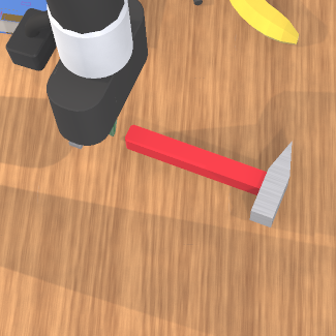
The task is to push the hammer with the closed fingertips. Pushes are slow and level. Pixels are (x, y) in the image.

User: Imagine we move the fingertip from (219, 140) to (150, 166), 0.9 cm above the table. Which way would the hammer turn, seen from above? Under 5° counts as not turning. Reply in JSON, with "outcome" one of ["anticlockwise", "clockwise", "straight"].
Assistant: {"outcome": "anticlockwise"}
